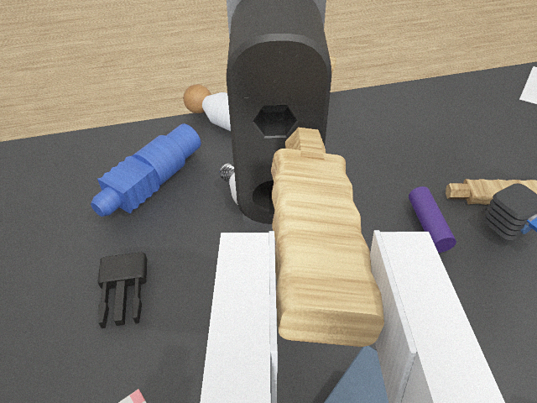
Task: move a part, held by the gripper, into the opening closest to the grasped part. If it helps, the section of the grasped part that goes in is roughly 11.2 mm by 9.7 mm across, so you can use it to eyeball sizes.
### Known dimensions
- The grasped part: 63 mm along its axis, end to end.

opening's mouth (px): (275, 122)
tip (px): (304, 143)
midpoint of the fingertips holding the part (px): (321, 263)
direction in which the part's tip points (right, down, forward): [0.00, -0.59, 0.81]
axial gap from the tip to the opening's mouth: 0.0108 m
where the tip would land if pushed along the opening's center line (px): (302, 120)
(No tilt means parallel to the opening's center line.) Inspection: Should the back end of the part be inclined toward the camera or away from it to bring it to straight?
The back end should be inclined 10° away from the camera.
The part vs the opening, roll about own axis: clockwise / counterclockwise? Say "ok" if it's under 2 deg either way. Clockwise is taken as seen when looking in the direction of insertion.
clockwise
